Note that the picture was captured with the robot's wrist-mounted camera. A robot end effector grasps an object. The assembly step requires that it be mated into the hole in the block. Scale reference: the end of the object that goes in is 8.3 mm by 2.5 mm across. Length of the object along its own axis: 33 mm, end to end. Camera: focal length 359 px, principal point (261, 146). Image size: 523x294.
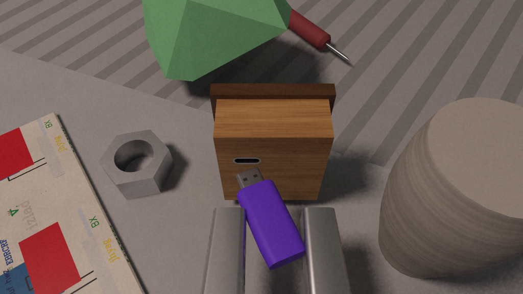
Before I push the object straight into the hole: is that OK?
Not yet. Tilt the object's tail end 23° left, pivoting on its leading end. Then push it straight in.
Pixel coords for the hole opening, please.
(246, 160)
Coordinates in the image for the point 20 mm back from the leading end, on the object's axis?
(270, 222)
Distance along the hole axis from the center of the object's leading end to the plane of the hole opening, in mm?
4.5 mm
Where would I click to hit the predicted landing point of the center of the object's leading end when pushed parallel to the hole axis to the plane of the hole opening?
(247, 160)
